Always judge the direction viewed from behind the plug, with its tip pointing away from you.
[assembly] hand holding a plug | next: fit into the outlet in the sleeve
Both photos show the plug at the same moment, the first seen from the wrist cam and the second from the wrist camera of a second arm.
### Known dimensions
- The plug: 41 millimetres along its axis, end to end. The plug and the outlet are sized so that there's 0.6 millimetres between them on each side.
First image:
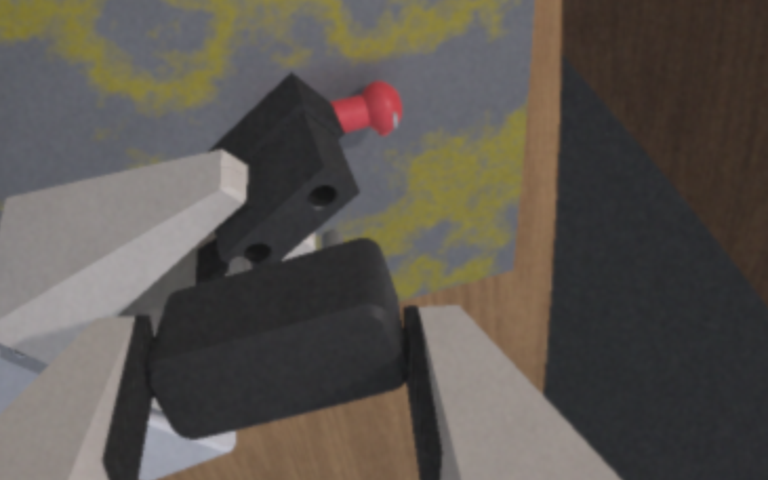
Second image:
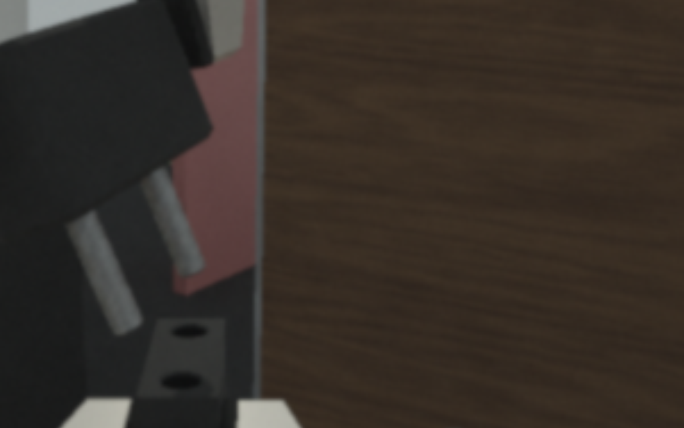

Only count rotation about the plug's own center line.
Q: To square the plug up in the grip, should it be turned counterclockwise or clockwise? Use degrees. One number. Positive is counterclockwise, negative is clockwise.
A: -16
